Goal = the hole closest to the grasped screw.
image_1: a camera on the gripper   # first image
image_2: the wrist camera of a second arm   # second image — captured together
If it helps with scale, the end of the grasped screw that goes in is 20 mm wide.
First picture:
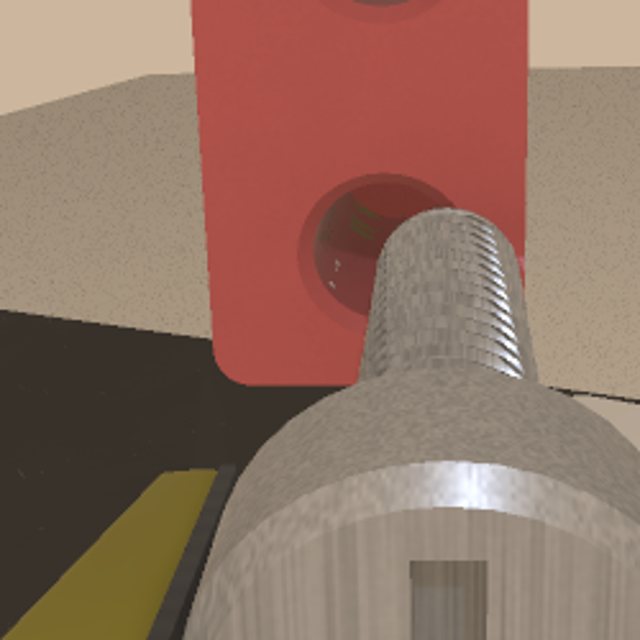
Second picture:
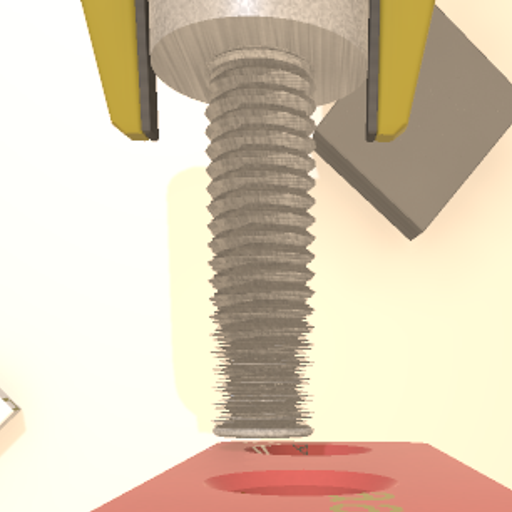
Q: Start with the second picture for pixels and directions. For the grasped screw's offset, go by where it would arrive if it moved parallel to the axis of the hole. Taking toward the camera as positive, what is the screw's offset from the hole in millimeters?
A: -2 mm
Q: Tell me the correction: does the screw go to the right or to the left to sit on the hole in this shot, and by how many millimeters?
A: To the right, 9 millimeters
